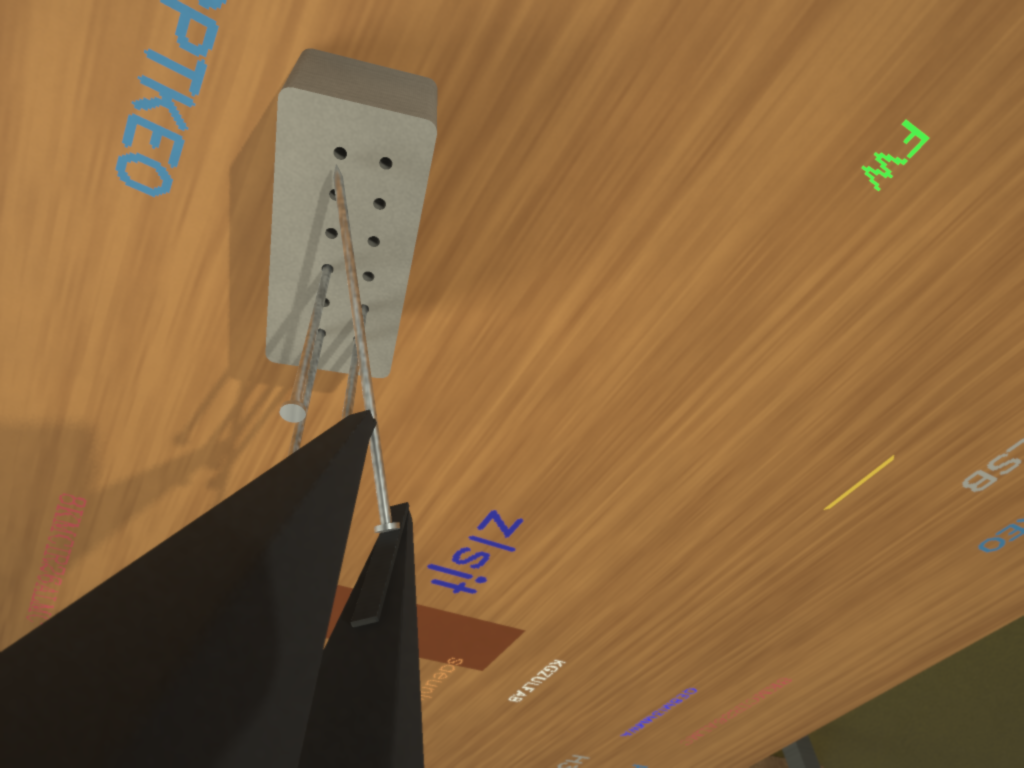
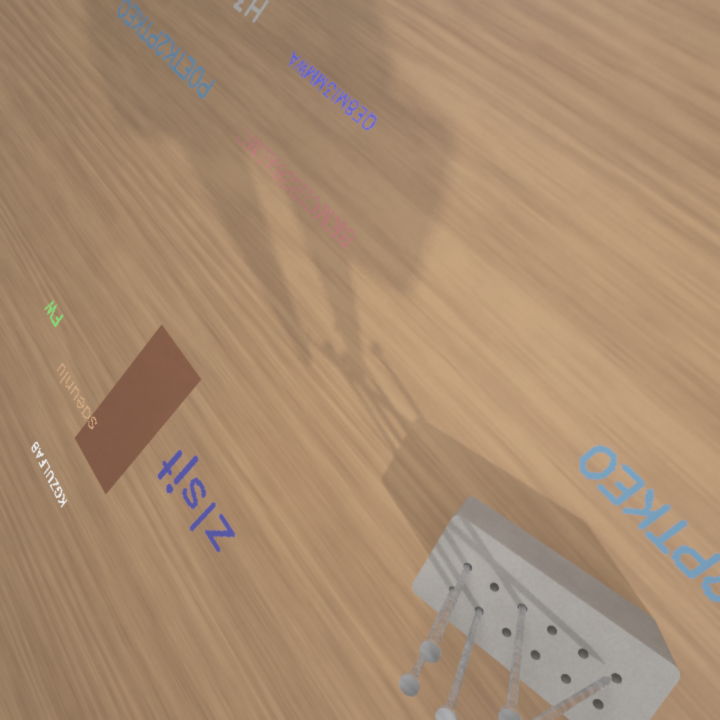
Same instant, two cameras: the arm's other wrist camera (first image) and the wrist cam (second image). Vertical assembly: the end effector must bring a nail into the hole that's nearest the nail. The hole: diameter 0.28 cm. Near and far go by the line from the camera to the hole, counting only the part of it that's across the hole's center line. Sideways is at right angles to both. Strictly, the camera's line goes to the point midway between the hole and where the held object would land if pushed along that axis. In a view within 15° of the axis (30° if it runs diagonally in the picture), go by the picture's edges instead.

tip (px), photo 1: (336, 164)
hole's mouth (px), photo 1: (340, 153)
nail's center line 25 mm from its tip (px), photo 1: (351, 274)
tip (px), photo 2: (611, 677)
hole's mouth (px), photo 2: (616, 678)
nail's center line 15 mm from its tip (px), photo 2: (581, 695)
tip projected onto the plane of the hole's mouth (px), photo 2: (610, 672)
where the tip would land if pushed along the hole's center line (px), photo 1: (337, 160)
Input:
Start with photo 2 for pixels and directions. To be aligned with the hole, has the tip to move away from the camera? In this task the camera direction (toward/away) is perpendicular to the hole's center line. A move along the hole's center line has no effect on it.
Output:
yes
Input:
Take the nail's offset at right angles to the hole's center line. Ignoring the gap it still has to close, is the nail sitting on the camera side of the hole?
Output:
Yes
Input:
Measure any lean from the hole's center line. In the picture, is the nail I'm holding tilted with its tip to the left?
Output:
No
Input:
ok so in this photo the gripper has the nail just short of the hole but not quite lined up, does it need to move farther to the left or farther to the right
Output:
farther to the right
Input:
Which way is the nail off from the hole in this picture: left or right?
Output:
left
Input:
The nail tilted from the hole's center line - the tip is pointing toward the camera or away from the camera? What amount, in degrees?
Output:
9 degrees away
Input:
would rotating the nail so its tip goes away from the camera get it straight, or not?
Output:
no
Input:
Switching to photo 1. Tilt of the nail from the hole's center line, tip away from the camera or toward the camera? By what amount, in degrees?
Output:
29 degrees toward
